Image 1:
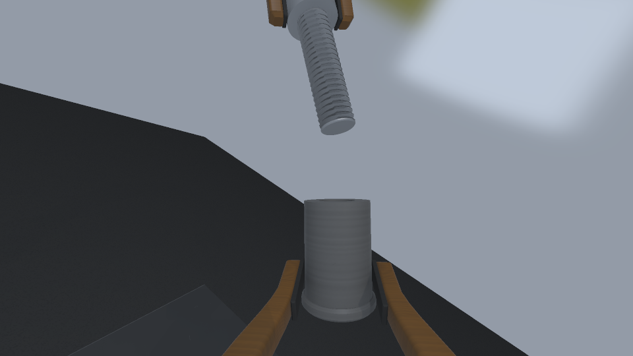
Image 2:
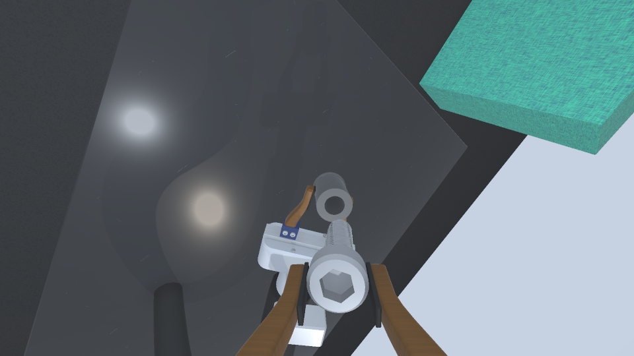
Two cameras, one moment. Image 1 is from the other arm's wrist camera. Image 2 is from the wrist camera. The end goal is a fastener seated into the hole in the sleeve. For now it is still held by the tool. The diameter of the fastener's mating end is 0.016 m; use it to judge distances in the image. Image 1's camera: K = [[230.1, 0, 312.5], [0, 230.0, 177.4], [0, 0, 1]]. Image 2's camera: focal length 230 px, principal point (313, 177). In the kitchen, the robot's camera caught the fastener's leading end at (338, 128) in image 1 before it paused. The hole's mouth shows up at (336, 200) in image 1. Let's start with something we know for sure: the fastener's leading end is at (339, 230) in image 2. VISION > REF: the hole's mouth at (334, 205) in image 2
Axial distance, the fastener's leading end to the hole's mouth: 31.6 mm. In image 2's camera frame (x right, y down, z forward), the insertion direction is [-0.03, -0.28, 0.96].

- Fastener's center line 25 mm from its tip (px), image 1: (326, 77)
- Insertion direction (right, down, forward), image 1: [0.01, 1.00, -0.04]
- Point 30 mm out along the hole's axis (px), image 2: (339, 223)
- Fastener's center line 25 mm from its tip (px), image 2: (339, 244)
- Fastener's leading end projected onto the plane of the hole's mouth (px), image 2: (334, 210)
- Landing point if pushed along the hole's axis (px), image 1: (339, 200)
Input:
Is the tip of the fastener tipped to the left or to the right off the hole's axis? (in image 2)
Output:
Right
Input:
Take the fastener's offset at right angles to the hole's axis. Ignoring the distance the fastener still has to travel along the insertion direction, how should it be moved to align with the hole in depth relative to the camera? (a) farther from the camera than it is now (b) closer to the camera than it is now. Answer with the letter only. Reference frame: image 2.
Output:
b
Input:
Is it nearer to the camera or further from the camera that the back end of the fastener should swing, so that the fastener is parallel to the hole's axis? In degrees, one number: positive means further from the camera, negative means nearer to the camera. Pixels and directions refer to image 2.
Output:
13
